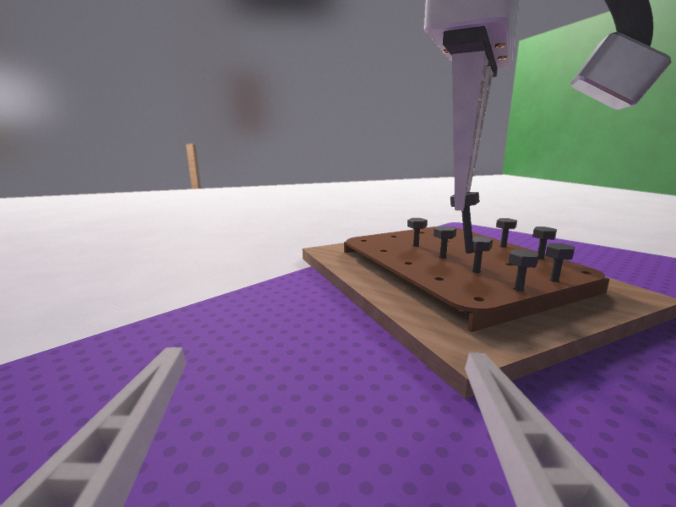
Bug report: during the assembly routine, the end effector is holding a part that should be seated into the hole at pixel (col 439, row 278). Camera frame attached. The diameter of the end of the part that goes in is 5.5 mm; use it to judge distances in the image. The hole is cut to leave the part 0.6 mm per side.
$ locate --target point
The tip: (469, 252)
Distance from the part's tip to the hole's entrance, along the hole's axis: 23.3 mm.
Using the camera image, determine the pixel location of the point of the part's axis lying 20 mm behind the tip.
(467, 223)
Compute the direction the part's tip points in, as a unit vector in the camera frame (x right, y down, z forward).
[0.18, 0.95, 0.24]
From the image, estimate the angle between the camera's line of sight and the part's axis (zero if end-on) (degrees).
74
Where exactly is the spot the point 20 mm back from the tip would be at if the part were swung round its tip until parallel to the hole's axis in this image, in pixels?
(472, 223)
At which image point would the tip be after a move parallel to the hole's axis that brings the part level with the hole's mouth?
(466, 284)
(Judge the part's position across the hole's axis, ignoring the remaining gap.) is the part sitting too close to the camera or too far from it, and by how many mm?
too close to the camera, 5.3 mm
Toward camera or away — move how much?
5.3 mm away from the camera.
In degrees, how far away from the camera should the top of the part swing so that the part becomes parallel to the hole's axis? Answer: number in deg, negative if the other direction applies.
0
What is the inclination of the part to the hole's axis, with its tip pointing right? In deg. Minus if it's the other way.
10
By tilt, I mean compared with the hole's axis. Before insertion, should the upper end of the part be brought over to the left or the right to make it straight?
right
